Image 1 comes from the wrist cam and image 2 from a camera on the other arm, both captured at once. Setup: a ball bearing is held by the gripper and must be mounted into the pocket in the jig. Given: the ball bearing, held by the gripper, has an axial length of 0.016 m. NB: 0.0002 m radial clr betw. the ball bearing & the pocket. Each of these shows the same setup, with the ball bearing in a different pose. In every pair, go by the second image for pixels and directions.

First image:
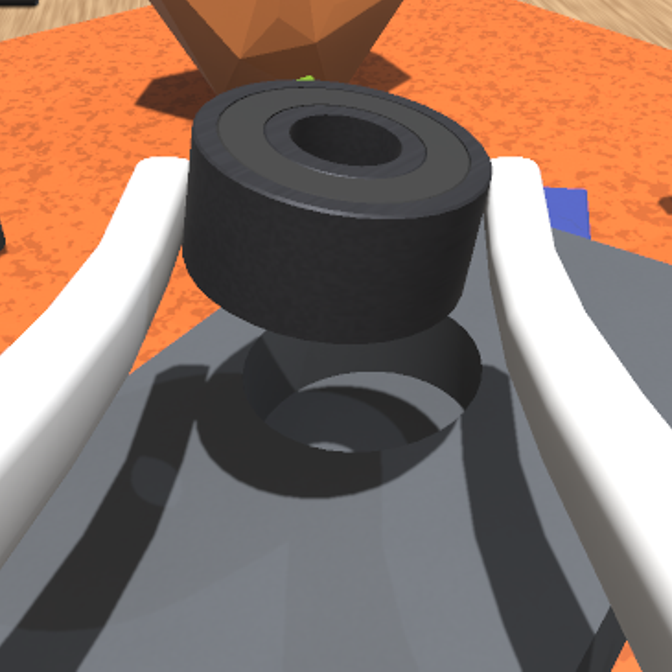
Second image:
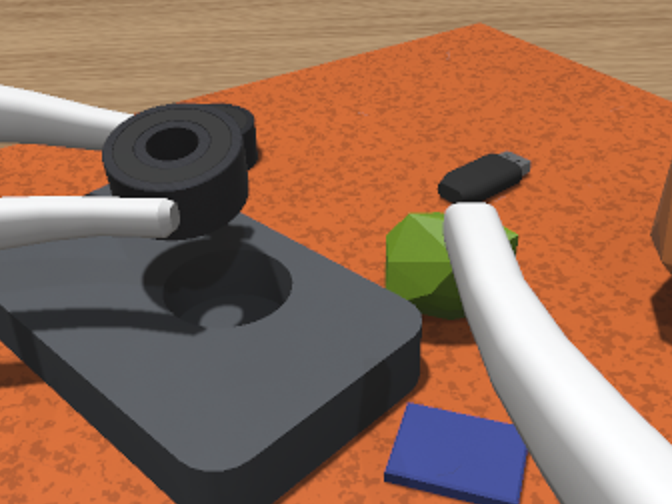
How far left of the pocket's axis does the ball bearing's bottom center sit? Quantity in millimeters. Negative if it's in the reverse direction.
+8.5
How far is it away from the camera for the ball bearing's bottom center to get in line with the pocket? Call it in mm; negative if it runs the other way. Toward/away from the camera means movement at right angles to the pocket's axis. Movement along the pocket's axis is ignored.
-6.8

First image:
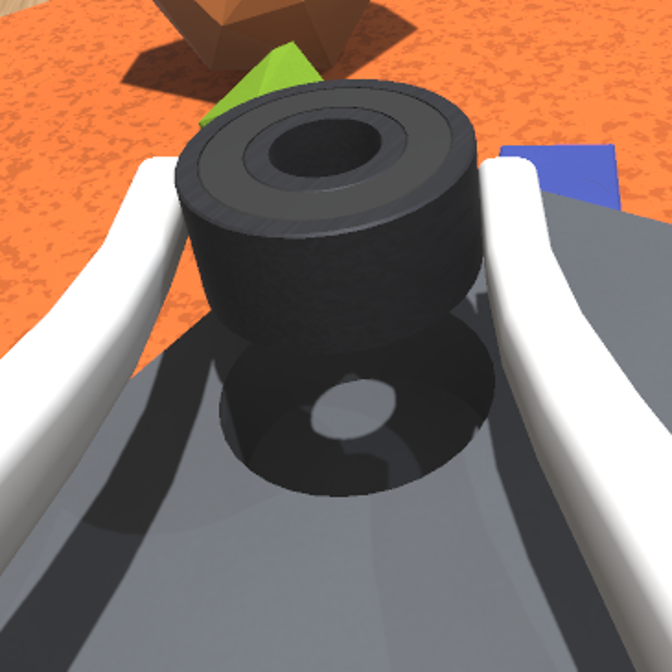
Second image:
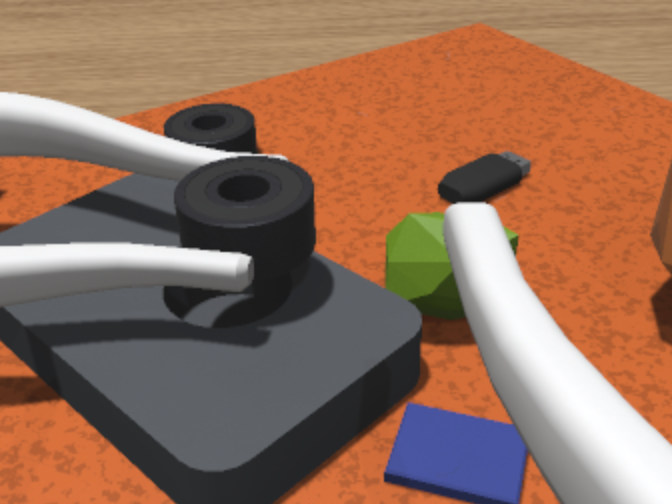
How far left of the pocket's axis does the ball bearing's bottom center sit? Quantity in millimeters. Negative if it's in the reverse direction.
-6.6
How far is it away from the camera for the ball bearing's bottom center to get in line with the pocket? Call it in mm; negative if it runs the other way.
+2.2

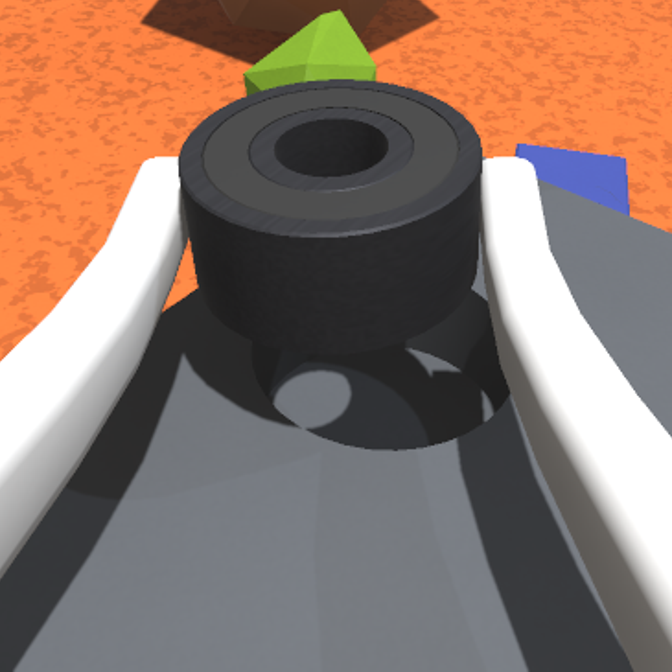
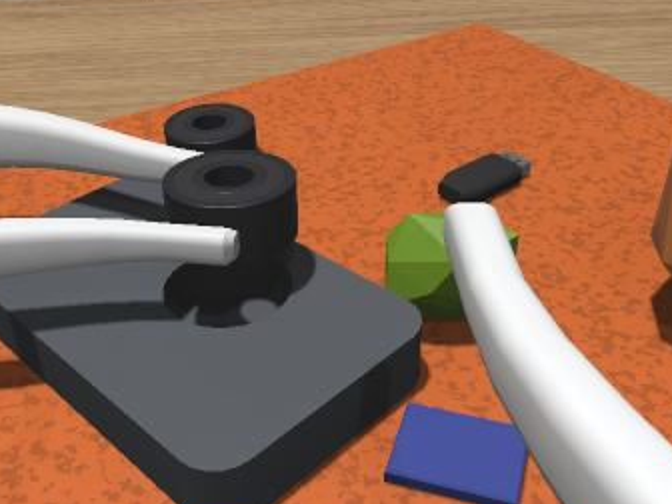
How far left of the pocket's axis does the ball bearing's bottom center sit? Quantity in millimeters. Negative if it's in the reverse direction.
-3.1
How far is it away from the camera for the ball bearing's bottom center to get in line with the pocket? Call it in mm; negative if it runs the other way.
-5.8
